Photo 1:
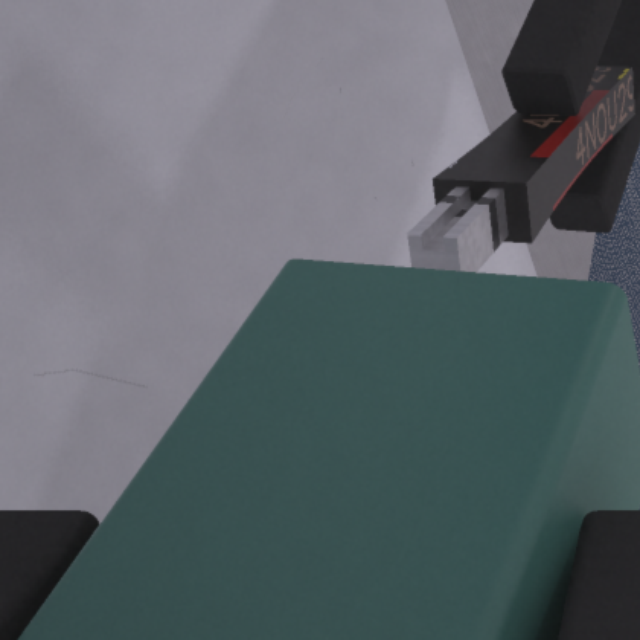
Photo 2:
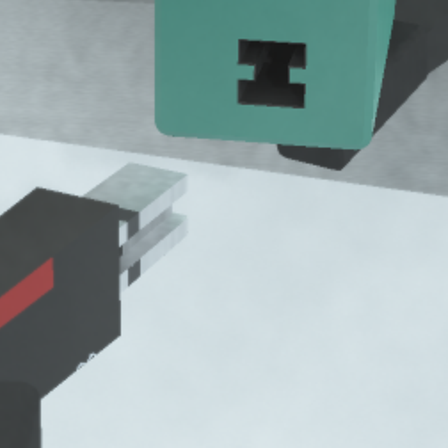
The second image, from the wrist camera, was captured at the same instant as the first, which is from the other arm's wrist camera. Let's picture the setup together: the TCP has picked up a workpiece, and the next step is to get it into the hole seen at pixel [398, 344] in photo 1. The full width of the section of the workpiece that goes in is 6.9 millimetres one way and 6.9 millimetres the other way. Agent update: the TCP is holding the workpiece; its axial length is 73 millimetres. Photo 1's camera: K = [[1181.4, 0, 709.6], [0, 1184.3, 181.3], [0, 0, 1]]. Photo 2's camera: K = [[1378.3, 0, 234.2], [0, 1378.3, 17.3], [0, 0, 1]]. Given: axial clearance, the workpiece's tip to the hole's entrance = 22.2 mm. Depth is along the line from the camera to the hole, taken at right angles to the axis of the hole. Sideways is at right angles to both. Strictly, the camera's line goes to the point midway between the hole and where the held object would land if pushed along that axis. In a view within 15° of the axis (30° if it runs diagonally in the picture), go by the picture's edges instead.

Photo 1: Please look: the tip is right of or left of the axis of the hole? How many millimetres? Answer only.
Left, 1.0 mm

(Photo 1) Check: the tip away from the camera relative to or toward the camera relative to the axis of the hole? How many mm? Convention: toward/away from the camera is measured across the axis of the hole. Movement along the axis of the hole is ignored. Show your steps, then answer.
Photo 1: tip at [435, 261], hole at [398, 344]
Photo 2: tip at [160, 197], hole at [271, 74]
Let g be the gap along the axis, d the offset away from photo 1's camera, and s the offset to the right in photo 1
s ≈ -1.0 mm
In photo 1 it looks 11.0 mm out along the axis: 0.8 g - 0.61 d = 11.0
In photo 2 it looks 16.5 mm out along the axis: 0.34 g + 0.77 d - 0.55 s = 16.5
Solving: g = 22.1 mm, d = 11.0 mm
So: Away, 11.0 mm

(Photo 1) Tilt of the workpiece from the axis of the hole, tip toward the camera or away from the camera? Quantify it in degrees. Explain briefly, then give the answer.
Tip at [435, 261]
50 mm back along its center line: [558, 131]
If it were straight, that would be at [554, 50]
The difference has a component of 60.5 px away from the camera
At about 4.88 px/mm, that's 60.5 / 4.88 = 12.4 mm
Its tail end leans asin(12.4 / 50) = 14° that way, so its tip points toward the camera
So: Toward, 14°

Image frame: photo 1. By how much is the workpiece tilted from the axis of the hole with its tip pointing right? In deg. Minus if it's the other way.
-8

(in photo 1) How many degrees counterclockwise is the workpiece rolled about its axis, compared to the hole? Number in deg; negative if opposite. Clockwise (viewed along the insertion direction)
0
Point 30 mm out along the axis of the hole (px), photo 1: [494, 170]
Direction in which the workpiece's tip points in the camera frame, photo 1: [-0.19, 0.36, -0.91]
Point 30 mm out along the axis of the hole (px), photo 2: [230, 169]
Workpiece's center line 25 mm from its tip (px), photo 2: [26, 303]
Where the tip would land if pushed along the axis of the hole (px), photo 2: [199, 124]
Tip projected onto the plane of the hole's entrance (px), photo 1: [359, 394]
